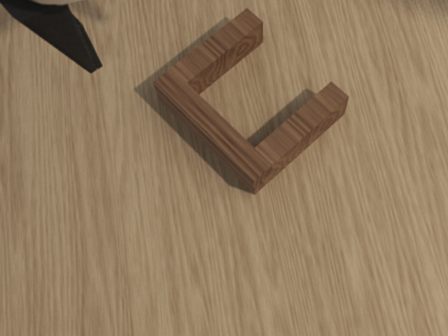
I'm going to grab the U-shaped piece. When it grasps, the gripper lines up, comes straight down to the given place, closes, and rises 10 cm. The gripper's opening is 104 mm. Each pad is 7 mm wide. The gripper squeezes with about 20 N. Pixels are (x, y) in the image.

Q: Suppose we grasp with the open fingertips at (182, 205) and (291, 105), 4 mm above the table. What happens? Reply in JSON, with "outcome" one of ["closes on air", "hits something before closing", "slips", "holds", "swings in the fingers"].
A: {"outcome": "holds"}
